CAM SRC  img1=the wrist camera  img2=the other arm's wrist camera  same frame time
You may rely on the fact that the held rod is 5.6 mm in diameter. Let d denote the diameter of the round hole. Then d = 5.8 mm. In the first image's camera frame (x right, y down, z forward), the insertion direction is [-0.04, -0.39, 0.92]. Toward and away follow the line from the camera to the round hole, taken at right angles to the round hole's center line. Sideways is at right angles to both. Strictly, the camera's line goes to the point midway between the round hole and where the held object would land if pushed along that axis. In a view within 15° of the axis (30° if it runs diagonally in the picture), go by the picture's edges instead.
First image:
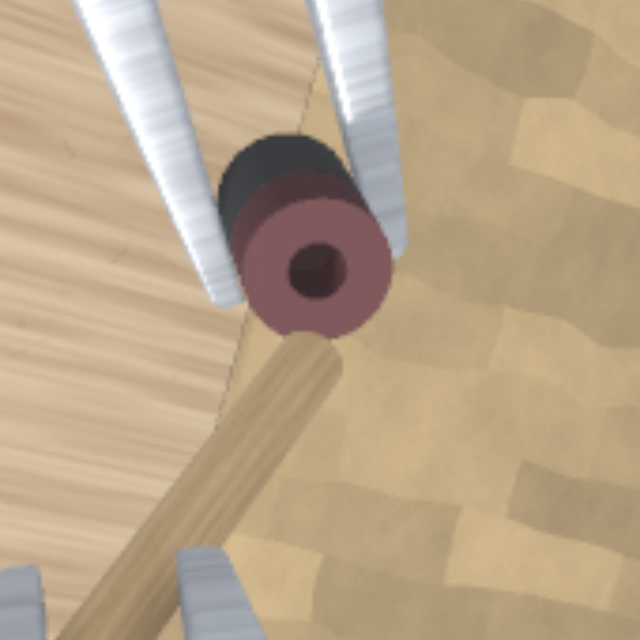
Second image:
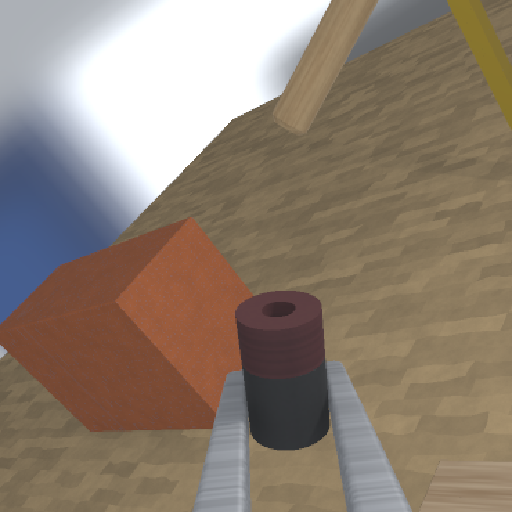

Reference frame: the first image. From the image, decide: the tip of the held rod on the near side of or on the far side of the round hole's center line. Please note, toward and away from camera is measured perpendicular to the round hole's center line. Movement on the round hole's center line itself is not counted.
Near side
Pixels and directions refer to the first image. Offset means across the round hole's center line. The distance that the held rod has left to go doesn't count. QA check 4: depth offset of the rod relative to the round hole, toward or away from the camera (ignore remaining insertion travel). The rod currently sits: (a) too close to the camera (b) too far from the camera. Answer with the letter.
a
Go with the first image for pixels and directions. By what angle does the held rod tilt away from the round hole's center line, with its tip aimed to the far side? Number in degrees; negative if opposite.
-1
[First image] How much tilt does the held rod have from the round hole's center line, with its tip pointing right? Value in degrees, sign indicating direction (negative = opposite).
35
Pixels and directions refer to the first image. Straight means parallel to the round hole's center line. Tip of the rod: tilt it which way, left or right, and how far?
35° to the left
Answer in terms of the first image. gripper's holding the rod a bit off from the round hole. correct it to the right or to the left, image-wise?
to the right
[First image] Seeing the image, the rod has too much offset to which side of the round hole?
The left
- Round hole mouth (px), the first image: (317, 271)
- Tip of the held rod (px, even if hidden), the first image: (314, 355)
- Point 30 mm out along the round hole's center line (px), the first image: (371, 390)
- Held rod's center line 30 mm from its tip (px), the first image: (144, 586)
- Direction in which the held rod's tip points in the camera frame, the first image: [0.47, -0.56, 0.68]
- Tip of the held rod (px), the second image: (286, 128)
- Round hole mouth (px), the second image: (278, 309)
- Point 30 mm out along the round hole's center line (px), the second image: (260, 128)
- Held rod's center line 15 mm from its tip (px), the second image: (339, 28)
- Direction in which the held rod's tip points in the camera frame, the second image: [-0.49, 0.82, 0.28]
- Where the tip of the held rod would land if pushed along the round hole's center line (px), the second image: (302, 320)
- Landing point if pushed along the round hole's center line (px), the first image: (267, 237)
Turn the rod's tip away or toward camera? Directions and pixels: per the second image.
away
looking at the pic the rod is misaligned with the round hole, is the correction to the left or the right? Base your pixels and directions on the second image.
to the left
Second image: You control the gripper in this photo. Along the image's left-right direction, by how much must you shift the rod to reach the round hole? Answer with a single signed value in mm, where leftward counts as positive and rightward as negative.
+3.8 mm
